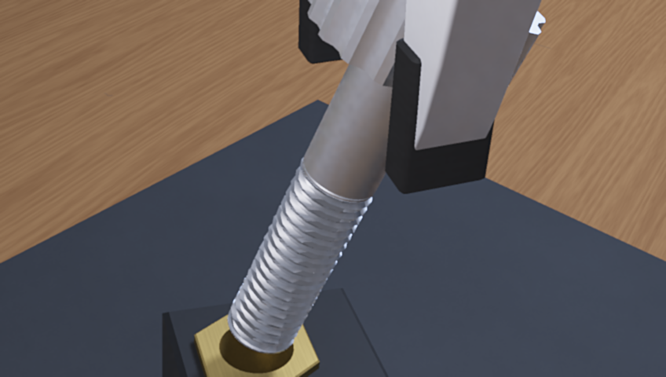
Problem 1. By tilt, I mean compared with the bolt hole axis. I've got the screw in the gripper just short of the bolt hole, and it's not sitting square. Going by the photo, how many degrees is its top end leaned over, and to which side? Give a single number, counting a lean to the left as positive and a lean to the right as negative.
-17°
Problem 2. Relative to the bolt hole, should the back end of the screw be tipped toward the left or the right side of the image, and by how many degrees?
Toward the left side, 17 degrees
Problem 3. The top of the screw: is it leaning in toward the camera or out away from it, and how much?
In toward the camera, 3 degrees
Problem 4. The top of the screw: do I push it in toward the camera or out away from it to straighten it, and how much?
Out away from the camera, 3 degrees
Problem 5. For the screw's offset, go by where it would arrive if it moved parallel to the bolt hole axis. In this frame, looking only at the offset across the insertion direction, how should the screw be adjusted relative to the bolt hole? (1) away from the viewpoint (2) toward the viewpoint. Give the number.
1
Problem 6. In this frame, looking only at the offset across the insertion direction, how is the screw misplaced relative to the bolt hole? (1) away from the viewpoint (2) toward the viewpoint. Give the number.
2
